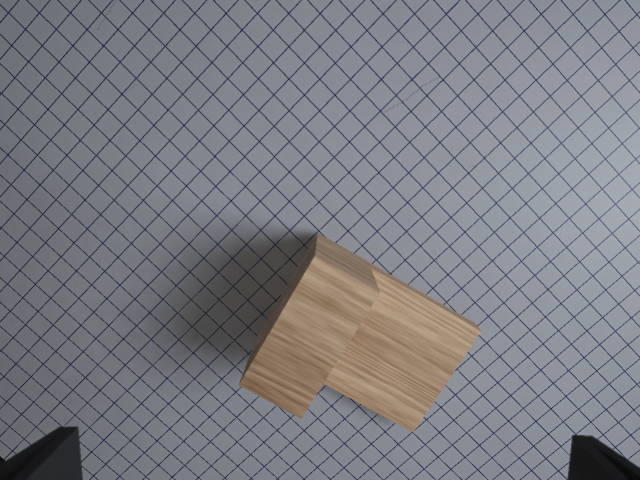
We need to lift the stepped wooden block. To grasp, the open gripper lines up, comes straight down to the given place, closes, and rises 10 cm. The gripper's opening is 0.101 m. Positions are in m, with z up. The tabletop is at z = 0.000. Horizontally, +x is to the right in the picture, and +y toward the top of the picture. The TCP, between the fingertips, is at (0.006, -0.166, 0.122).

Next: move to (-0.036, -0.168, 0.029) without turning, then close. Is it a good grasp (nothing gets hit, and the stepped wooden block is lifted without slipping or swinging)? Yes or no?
No

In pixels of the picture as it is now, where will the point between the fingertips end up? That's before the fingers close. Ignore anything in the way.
(218, 325)

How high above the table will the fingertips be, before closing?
0.029 m

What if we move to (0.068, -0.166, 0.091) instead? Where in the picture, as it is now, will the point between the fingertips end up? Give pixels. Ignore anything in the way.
(552, 397)
